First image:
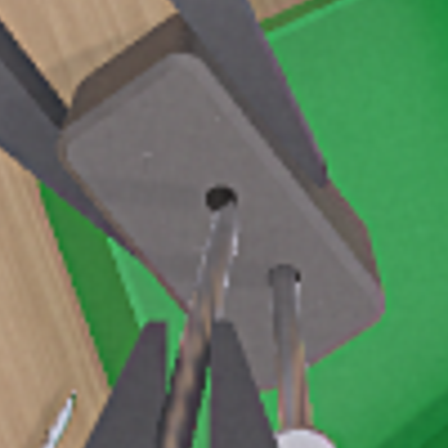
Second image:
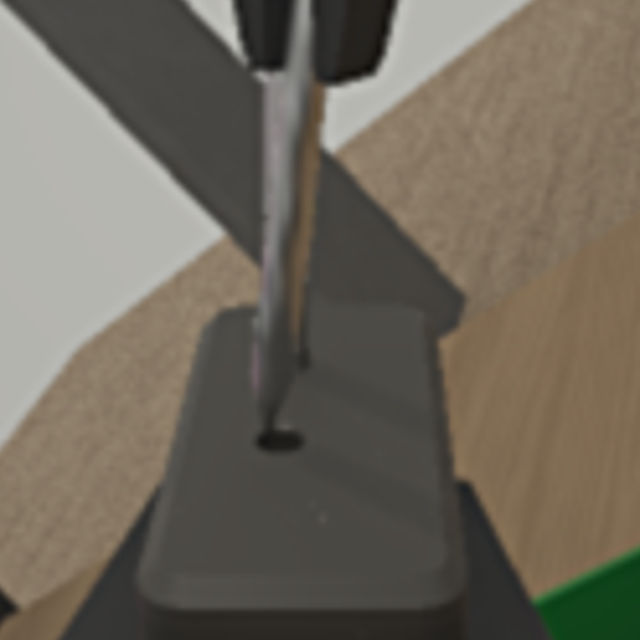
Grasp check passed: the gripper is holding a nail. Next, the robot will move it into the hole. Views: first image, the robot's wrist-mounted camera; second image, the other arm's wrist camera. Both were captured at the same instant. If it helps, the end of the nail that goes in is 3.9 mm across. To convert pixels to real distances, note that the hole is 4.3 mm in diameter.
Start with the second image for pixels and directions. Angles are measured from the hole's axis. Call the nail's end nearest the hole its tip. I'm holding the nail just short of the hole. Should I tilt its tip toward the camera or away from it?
Toward the camera.
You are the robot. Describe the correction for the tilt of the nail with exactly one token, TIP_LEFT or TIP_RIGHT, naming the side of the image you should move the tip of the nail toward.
TIP_RIGHT
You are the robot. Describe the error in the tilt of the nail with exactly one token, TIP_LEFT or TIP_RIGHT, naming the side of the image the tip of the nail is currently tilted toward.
TIP_LEFT
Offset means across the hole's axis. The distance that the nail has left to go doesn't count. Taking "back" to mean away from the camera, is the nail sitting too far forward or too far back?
too far back
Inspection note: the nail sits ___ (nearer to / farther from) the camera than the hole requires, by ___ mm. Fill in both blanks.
Farther from, 1.0 mm
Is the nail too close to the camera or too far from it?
Too far
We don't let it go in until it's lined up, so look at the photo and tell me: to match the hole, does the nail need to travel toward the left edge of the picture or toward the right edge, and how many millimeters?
Toward the right edge, 1.2 mm
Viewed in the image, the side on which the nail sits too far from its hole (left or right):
Left
